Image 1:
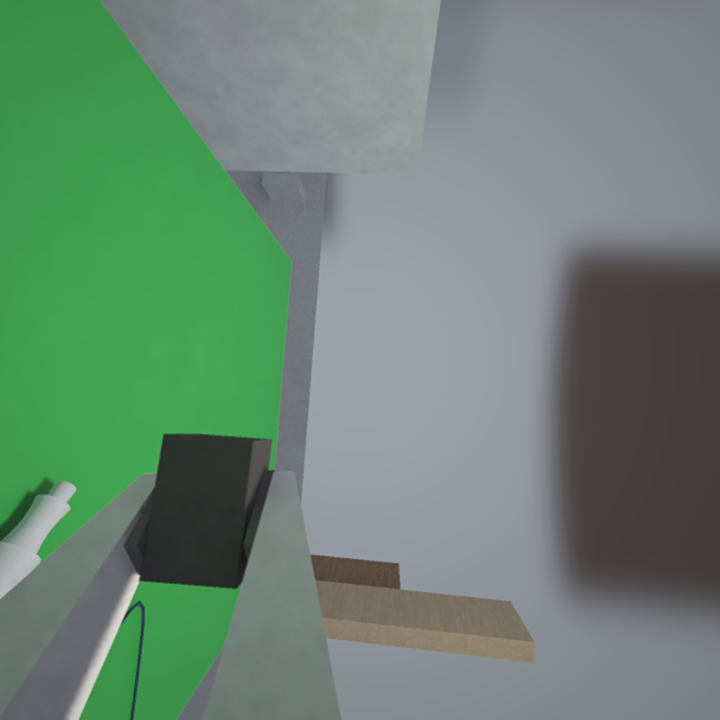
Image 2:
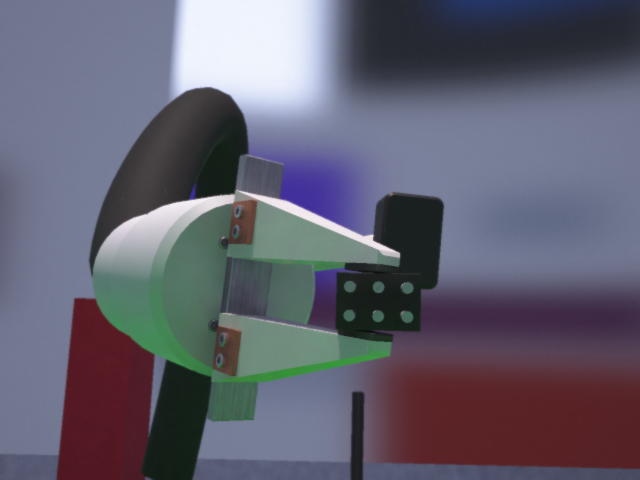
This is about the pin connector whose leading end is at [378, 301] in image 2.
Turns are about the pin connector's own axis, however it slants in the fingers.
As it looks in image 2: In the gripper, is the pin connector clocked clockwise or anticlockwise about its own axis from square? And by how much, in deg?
anticlockwise, 5 deg
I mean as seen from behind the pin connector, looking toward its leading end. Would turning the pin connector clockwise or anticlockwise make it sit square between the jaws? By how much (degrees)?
anticlockwise, 5 deg
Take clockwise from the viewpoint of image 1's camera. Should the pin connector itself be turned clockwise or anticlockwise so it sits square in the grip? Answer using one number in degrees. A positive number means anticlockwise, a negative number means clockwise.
5
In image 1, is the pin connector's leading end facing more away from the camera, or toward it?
away
